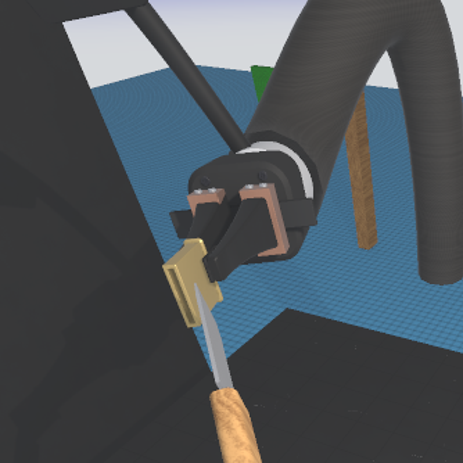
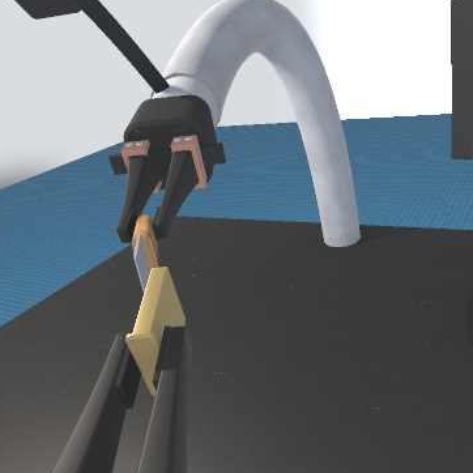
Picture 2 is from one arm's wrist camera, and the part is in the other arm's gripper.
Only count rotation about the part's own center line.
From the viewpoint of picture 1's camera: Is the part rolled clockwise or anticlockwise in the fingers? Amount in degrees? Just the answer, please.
3° clockwise
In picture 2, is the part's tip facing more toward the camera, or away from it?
toward
